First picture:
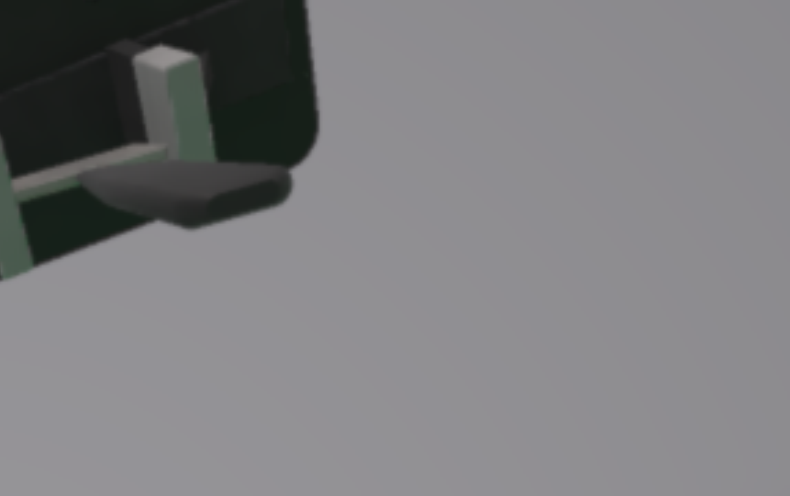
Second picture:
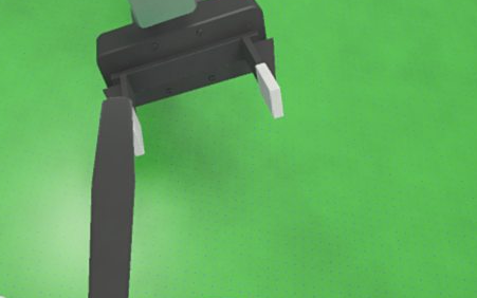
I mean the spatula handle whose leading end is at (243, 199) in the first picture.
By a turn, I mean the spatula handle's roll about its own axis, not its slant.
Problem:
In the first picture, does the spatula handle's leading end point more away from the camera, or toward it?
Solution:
Toward
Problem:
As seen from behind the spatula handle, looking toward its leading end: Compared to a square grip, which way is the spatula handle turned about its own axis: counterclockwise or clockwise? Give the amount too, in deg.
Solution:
Counterclockwise, 5°
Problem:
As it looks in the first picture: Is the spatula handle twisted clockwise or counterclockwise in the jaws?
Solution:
Clockwise
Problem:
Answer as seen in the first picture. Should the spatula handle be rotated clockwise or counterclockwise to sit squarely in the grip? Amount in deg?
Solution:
Counterclockwise, 5°
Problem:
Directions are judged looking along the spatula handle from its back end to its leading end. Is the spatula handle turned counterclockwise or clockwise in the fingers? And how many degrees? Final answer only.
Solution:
Counterclockwise, 5°
